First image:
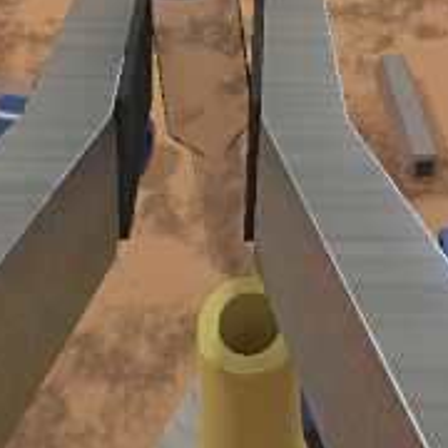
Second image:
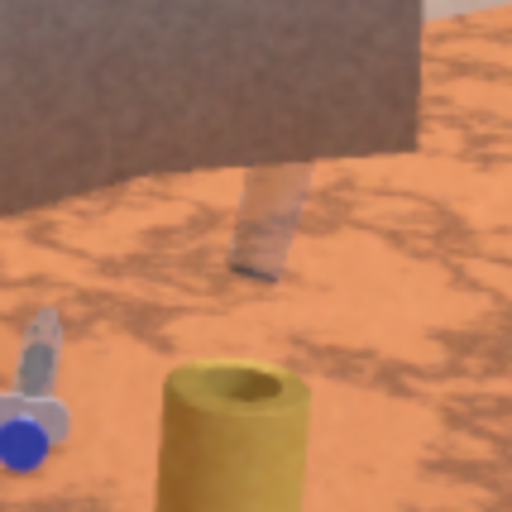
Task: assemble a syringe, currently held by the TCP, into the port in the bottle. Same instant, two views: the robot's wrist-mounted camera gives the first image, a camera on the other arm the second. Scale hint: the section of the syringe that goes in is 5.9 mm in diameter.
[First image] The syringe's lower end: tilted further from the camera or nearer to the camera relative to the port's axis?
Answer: Nearer
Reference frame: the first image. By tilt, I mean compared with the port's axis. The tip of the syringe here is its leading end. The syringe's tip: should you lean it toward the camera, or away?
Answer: away
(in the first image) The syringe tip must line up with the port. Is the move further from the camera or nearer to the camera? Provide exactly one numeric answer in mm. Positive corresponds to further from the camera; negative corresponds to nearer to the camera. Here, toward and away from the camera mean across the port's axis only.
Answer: -1.0
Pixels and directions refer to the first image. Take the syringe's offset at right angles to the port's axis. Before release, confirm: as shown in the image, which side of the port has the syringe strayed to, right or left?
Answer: Left
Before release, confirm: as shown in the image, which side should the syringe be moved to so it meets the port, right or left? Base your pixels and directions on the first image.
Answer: Right
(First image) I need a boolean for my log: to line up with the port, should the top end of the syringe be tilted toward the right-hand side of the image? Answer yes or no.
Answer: yes
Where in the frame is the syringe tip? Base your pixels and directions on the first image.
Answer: x=230, y=258
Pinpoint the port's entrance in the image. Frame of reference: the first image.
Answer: x=249, y=322
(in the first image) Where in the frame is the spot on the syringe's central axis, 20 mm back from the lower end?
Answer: x=208, y=104
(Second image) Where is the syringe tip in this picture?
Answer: x=252, y=273
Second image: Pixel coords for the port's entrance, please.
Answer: x=238, y=383
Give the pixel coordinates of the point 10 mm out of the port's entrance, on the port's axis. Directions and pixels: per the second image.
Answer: x=247, y=275
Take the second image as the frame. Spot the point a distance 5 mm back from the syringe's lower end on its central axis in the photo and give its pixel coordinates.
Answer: x=267, y=218
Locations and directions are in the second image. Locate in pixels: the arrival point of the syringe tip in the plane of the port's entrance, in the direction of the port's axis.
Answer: x=243, y=373
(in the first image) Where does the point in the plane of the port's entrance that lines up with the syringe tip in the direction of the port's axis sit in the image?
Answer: x=231, y=316
